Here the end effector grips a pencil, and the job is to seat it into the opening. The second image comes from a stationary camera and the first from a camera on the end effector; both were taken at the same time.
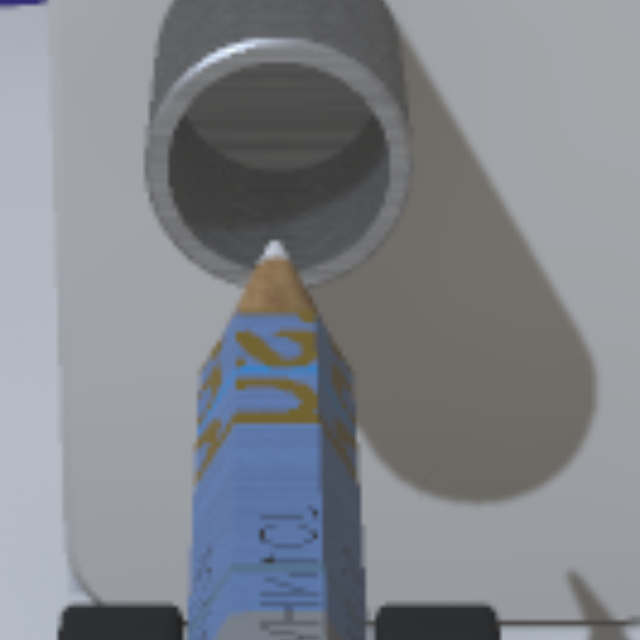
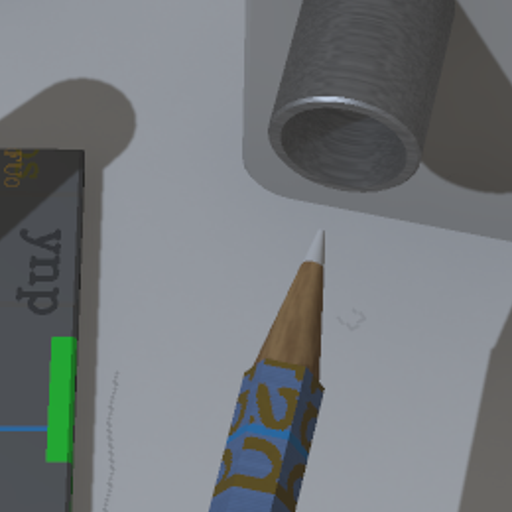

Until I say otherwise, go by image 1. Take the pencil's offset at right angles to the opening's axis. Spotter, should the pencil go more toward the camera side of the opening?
Yes

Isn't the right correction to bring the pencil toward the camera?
Yes
